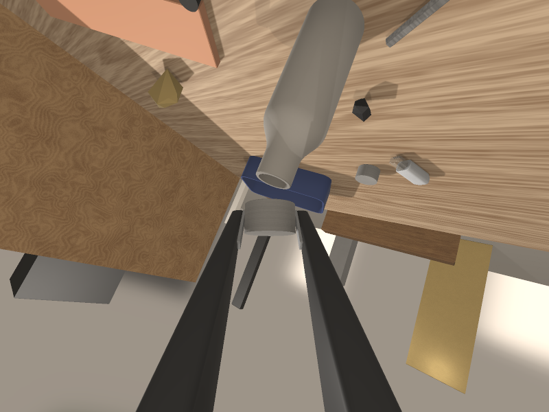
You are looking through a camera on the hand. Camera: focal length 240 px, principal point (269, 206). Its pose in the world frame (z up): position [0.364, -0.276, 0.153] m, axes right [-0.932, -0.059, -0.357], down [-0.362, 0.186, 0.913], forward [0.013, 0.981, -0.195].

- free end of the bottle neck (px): (272, 181)
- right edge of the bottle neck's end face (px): (289, 187)
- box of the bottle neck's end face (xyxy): [256, 172, 289, 189]
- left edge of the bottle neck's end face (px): (256, 174)
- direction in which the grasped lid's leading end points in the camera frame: [0.00, -0.98, 0.21]
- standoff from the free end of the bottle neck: 13.1 mm
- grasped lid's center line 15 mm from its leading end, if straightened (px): (260, 229)
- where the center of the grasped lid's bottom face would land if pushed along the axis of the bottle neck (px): (278, 183)

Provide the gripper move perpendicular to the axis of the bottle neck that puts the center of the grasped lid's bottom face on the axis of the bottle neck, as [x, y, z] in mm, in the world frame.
[3.3, -0.3, 0.0]

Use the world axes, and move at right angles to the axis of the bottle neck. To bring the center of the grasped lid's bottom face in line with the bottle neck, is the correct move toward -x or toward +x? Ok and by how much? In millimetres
+x, 3.3 mm

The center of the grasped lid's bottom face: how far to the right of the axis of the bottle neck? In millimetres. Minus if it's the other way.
3.3

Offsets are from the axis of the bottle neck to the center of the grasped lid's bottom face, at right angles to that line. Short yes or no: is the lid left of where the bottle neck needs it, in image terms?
No

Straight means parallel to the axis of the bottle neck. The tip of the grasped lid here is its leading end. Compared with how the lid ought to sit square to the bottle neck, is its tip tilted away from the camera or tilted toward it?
Away from the camera

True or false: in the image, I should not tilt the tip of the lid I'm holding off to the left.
True

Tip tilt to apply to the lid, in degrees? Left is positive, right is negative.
-21°

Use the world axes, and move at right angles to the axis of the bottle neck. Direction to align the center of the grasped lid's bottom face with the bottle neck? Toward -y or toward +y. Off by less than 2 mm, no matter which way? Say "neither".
neither

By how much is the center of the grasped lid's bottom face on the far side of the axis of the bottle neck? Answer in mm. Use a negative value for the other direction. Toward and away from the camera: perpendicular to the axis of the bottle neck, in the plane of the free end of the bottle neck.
0.2

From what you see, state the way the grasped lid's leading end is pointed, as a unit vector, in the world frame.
[0.35, 0.03, -0.94]
